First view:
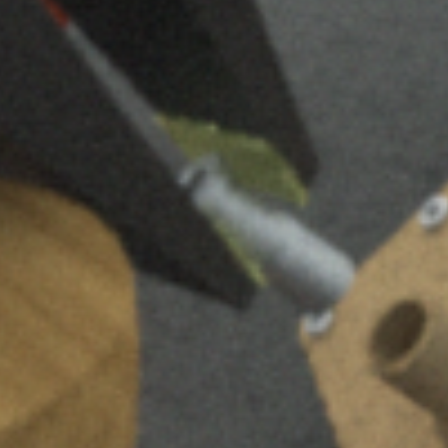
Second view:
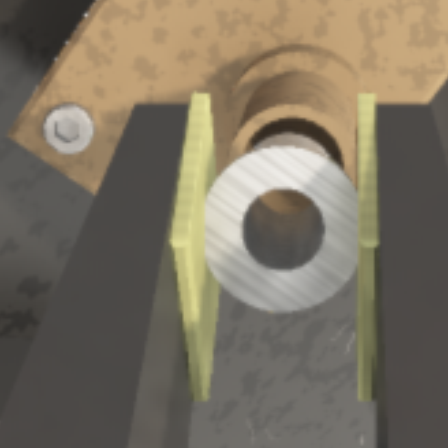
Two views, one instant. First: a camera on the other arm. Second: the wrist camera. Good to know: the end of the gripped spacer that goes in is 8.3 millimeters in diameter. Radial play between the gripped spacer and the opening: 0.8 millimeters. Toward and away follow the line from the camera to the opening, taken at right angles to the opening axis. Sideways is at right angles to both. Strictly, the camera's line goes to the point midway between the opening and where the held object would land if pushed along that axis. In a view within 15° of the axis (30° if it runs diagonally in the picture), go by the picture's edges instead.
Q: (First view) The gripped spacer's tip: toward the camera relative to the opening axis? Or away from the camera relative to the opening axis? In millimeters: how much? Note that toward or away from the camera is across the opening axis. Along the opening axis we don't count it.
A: Away, 1.9 mm

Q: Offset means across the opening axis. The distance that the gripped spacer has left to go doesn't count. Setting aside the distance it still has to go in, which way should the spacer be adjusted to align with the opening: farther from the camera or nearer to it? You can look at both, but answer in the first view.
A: Nearer

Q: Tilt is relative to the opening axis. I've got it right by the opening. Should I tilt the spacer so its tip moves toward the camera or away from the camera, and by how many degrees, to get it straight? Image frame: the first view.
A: Tip away from the camera, 9°

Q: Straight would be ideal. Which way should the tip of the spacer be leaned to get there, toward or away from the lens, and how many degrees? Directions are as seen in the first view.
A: Away from the lens, 9°
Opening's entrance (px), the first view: (397, 332)
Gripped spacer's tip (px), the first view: (332, 288)
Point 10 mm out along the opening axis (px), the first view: (346, 294)
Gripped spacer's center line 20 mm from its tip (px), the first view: (209, 201)
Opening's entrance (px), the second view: (292, 167)
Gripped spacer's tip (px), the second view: (288, 181)
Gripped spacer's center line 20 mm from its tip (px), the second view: (283, 221)
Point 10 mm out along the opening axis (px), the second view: (287, 199)
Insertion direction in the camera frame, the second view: [0.00, -0.21, 0.98]
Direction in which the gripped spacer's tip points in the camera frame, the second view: [-0.03, -0.06, 1.00]
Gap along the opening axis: 10.9 mm
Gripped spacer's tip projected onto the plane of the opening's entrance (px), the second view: (293, 148)
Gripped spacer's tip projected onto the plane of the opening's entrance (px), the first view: (388, 330)

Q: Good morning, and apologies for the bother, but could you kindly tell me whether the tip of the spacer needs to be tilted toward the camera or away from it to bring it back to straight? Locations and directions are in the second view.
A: Toward

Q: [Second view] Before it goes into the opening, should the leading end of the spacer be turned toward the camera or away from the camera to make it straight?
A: toward
